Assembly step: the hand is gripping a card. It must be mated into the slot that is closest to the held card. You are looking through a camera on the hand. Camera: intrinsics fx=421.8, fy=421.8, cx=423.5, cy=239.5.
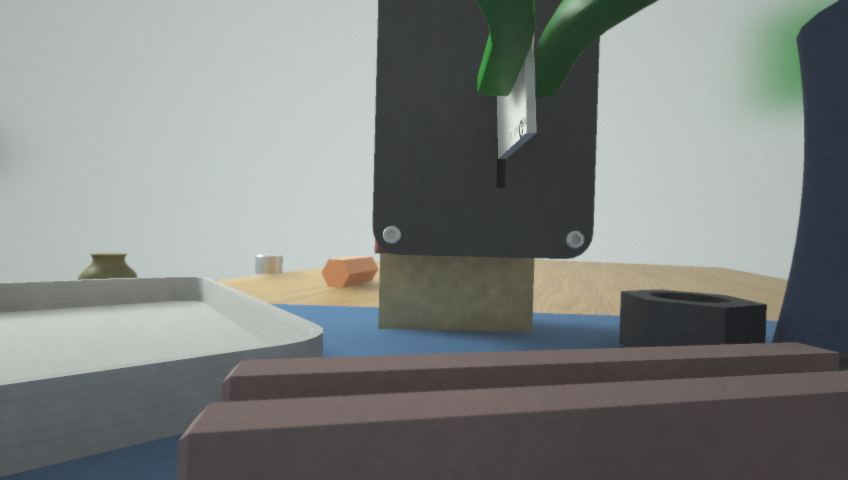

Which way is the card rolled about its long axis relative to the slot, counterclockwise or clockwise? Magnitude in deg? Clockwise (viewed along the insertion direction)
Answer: counterclockwise, 3°

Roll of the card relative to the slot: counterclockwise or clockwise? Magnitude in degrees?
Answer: counterclockwise, 3°

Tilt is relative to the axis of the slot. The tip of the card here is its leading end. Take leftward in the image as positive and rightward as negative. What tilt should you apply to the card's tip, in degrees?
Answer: 2°

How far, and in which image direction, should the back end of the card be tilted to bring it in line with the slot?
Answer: 2° to the right

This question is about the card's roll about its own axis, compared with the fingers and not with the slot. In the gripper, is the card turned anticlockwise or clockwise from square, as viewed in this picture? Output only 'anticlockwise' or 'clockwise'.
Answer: anticlockwise

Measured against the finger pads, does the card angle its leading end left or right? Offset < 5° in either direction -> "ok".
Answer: ok

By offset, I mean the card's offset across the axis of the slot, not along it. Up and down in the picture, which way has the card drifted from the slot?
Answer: Up

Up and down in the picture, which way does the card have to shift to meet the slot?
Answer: Down
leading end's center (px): [500, 115]
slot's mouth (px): [502, 144]
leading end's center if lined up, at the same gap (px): [502, 143]
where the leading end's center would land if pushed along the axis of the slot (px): [500, 116]
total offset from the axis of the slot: 7.7 mm
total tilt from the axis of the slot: 2°
